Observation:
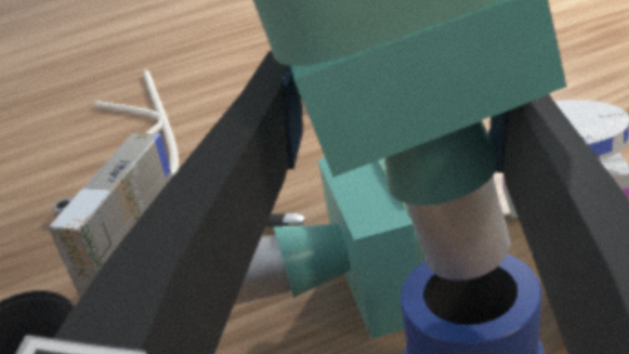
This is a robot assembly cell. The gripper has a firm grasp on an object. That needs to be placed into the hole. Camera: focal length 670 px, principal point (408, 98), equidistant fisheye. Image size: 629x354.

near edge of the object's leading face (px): (470, 279)
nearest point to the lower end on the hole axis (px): (469, 257)
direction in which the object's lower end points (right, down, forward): [0.28, 0.87, 0.40]
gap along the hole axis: 12 mm

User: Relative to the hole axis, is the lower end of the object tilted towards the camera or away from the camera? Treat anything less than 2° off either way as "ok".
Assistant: ok
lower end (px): (468, 252)
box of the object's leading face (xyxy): [429, 227, 508, 280]

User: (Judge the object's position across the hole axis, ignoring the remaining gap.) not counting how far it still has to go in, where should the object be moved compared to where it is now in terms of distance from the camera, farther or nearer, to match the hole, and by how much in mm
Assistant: nearer, 2 mm

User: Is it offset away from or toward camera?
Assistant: Away
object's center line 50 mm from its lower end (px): (417, 88)
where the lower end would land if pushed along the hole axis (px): (470, 286)
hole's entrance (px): (470, 291)
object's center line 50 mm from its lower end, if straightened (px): (459, 83)
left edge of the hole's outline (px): (423, 293)

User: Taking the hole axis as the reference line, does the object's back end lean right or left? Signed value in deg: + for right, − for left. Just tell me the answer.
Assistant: -11
